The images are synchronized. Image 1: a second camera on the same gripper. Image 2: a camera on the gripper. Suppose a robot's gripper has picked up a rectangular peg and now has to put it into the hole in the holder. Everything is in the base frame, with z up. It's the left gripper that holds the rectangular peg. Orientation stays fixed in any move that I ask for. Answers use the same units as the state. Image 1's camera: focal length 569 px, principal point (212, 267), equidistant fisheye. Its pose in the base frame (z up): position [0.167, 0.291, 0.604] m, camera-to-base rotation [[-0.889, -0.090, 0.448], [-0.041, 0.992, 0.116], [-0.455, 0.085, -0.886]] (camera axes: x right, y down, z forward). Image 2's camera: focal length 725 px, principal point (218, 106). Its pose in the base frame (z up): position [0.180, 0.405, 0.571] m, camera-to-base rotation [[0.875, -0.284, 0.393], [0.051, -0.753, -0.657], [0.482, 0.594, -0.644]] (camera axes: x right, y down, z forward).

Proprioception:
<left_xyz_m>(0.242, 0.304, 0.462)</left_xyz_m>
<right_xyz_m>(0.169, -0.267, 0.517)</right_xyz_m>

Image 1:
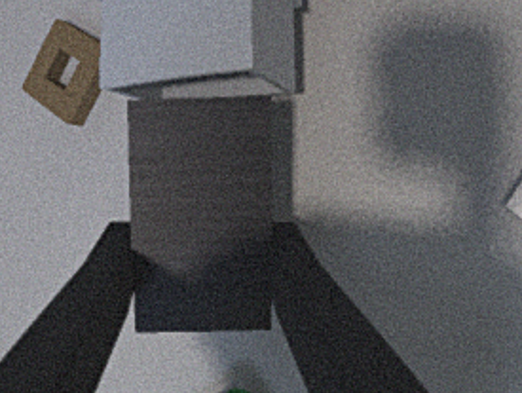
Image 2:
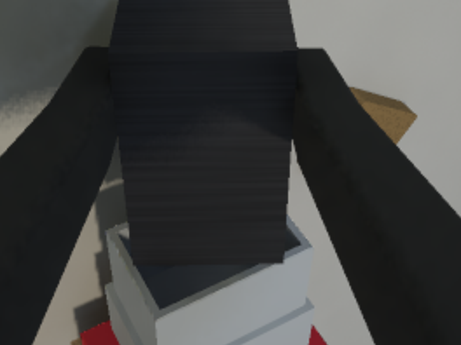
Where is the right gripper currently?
(0.169, -0.267, 0.517)
